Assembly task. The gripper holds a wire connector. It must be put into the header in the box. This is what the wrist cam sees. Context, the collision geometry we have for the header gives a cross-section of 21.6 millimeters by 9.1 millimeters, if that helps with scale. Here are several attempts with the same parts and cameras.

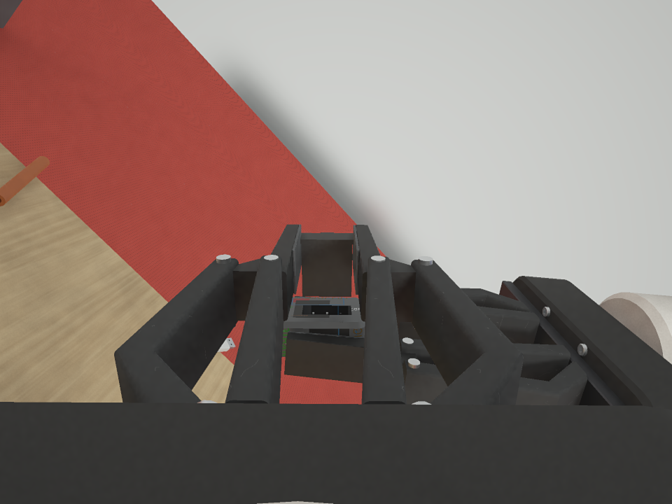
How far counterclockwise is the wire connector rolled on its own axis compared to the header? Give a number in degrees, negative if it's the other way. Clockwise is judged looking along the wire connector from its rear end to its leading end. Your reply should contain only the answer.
0

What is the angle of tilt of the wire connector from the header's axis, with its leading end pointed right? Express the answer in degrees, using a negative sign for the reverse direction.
0

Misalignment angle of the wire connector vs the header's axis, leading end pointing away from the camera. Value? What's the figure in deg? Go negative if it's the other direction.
0

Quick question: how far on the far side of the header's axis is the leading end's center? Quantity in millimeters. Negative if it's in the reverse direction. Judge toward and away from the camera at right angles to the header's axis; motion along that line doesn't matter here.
0

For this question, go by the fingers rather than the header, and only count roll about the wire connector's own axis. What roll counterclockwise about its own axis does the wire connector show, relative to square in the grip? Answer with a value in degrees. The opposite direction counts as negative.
0

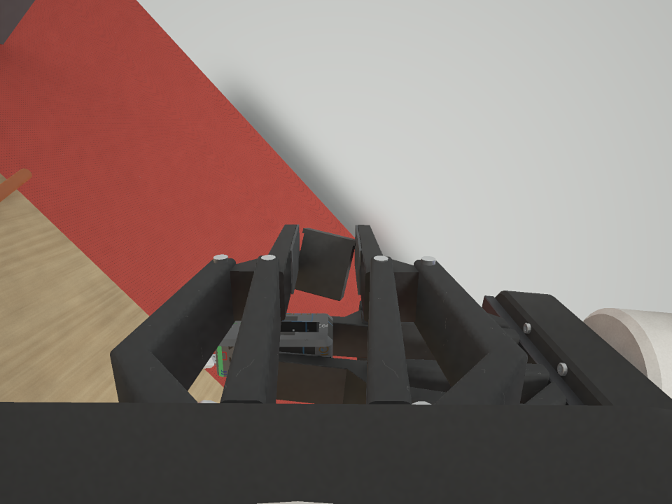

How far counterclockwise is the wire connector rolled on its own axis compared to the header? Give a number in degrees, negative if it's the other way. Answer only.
-12

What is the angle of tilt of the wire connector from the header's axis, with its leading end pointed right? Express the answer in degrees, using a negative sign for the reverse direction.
-13

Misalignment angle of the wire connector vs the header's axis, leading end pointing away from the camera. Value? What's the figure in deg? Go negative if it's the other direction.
-10

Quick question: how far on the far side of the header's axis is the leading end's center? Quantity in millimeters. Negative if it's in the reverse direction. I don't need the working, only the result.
6

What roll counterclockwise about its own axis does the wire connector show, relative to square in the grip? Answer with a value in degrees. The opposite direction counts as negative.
-11

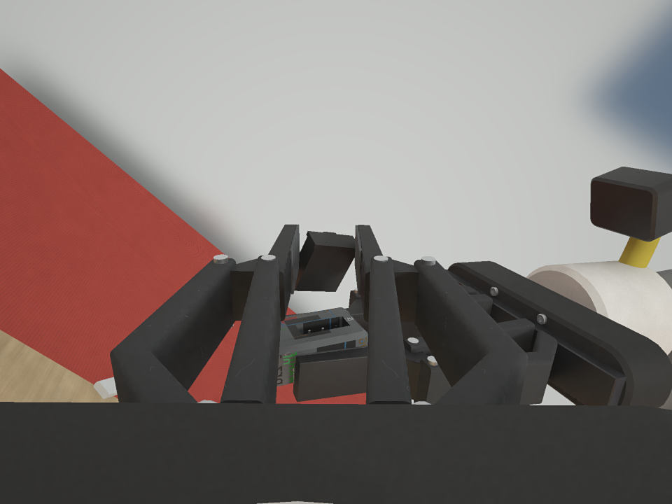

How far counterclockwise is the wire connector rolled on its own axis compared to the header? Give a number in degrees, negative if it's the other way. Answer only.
6

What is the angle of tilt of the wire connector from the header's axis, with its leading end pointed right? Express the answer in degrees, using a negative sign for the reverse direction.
-22

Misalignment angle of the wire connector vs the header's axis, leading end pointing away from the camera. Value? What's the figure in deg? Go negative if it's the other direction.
15

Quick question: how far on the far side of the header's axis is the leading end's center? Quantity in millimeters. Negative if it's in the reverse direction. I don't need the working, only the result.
14

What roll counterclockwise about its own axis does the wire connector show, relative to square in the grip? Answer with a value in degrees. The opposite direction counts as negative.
25

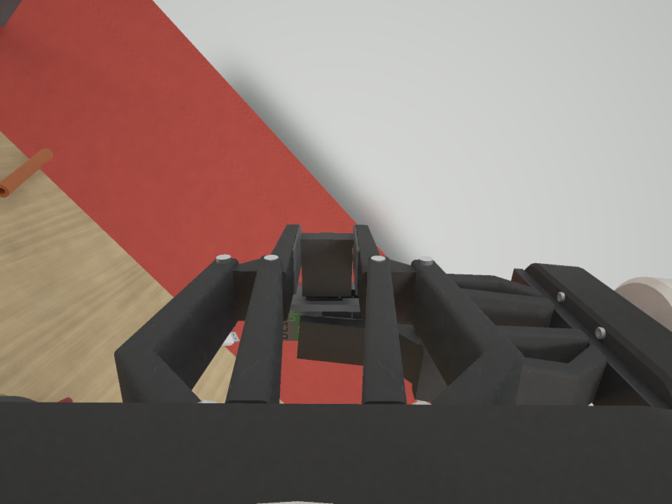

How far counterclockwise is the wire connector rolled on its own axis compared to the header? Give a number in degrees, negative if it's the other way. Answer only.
0

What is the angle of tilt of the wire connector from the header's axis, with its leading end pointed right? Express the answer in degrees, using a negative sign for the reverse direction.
0

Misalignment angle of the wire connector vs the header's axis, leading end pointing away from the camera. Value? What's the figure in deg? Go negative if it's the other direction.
0

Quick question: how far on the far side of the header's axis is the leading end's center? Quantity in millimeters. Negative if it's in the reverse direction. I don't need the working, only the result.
0

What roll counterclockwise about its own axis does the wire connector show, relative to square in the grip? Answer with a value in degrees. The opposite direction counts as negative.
0

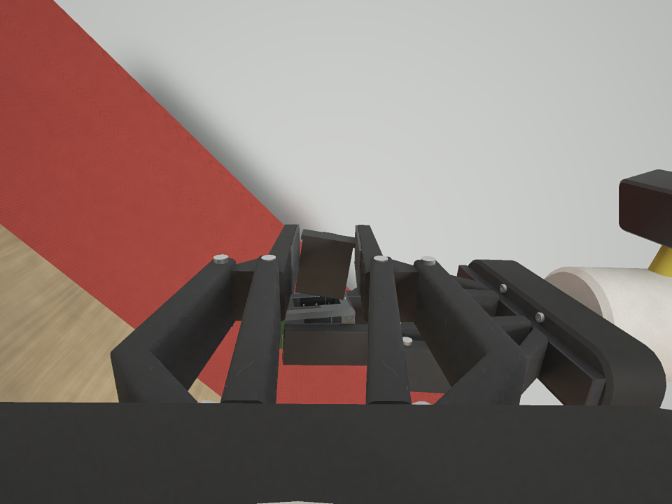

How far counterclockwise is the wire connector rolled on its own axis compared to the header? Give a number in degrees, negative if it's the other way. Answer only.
-12

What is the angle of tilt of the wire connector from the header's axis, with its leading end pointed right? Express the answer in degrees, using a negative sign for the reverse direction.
-9

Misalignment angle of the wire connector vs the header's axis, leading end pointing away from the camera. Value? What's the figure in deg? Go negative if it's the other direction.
-1

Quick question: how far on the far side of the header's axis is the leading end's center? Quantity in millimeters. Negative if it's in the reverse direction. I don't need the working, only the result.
-13

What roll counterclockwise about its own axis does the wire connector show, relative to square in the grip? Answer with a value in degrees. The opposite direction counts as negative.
-2

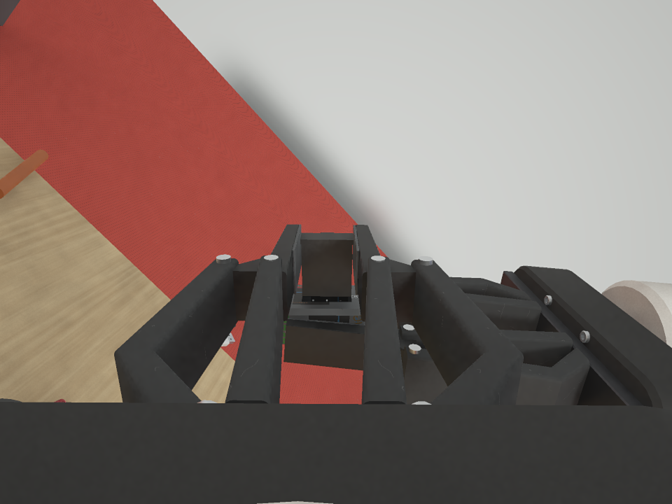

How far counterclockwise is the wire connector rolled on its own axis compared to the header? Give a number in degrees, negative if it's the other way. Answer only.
0

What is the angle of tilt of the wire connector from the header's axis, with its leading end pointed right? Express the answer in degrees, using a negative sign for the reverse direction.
0

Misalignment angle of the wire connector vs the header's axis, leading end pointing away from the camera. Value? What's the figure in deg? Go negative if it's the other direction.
0

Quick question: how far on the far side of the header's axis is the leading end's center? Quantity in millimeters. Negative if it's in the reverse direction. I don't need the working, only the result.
0

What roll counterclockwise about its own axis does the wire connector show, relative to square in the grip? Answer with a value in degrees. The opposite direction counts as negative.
0

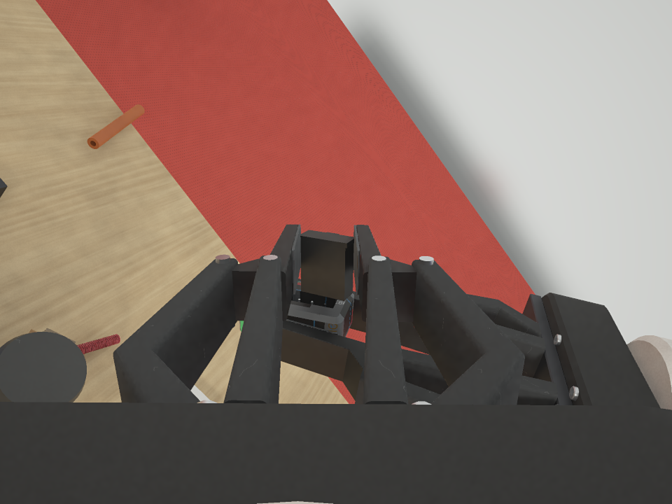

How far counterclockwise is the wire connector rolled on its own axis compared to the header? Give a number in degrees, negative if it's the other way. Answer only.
-12

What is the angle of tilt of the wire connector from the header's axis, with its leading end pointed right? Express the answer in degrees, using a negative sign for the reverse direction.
2

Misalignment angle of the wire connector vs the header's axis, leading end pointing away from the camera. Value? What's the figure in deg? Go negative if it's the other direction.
-6

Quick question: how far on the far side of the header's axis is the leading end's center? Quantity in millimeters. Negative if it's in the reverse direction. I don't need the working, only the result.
-1

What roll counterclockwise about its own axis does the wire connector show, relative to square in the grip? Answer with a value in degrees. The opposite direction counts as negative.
-26

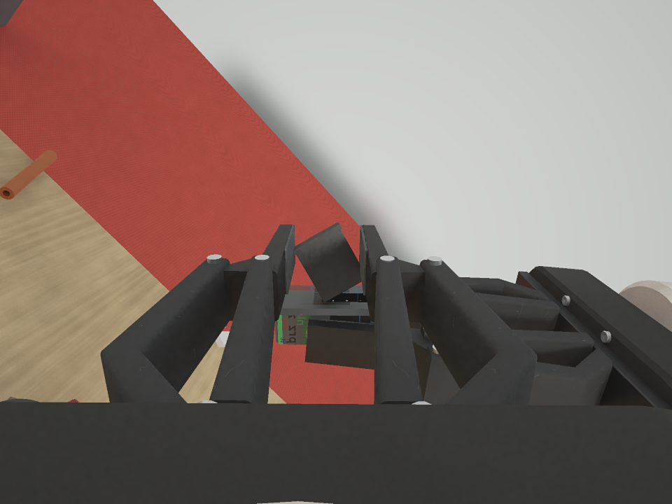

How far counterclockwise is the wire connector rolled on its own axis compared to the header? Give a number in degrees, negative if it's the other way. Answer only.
8

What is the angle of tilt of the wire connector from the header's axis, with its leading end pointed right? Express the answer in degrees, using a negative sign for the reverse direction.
30

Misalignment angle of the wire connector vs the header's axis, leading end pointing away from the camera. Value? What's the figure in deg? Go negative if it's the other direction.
-6

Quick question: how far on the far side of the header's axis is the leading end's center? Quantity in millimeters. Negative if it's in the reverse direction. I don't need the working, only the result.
-3

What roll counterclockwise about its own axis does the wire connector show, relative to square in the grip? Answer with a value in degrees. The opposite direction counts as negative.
6
